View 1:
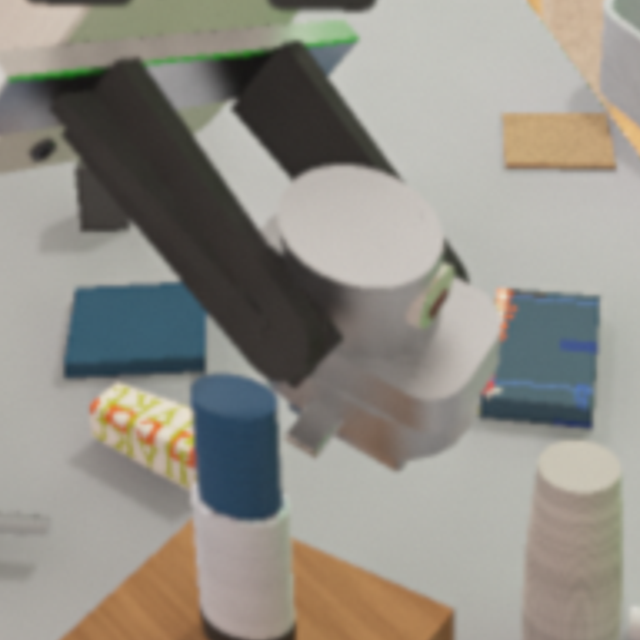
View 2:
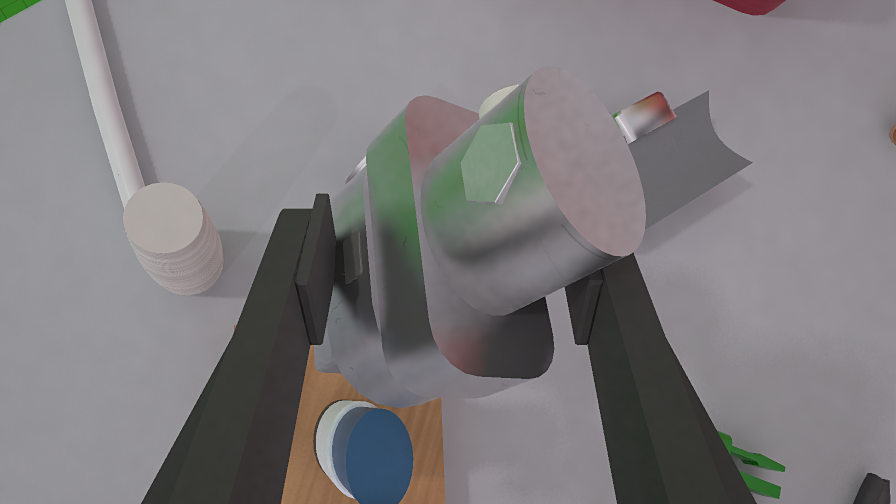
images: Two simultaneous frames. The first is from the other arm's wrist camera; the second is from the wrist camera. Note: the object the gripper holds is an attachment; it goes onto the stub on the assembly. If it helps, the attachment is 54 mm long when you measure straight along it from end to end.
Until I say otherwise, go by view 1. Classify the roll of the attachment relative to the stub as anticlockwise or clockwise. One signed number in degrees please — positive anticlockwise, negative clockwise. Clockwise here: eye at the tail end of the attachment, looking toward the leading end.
-1
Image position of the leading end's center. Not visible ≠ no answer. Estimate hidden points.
[369, 402]
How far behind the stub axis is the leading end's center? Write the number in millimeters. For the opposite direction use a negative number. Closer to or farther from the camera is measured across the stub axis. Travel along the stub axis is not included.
-11.5
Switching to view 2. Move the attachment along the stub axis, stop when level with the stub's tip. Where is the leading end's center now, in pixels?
[352, 314]
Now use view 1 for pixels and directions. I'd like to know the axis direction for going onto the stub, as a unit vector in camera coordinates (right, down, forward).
[0.04, 0.89, 0.44]
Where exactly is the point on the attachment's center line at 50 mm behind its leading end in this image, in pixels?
[360, 240]
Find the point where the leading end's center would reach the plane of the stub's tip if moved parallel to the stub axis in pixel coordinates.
[369, 429]
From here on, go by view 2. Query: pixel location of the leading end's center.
[356, 310]
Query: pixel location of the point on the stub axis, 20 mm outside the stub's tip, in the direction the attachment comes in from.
[403, 472]
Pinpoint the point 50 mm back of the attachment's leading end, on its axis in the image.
[562, 173]
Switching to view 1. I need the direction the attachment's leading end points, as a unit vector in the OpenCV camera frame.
[0.08, 0.62, 0.78]
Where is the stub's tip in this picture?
[233, 395]
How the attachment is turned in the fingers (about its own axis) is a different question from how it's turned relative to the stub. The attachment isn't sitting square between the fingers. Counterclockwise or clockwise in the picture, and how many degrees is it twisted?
Counterclockwise, 9°
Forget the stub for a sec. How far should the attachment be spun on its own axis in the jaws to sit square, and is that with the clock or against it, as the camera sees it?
9 degrees with the clock
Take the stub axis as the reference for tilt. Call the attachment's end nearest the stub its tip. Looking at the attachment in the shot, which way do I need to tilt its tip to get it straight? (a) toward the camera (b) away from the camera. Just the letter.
a
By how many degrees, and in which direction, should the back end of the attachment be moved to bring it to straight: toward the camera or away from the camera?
25°, away from the camera
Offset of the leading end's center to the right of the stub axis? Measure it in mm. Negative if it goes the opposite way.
+23.9
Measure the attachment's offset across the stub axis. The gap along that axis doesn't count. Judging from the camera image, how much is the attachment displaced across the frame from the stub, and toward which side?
23.9 mm toward the right
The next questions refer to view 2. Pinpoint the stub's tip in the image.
[380, 459]
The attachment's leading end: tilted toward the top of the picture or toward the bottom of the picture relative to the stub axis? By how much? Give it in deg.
down, 13°
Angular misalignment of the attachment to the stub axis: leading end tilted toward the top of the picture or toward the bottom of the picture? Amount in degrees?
down, 13°
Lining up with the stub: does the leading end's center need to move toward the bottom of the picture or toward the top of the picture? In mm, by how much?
down, 25.9 mm
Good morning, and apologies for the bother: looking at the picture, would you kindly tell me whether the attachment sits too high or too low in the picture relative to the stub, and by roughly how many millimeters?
Too high, by 25.9 mm
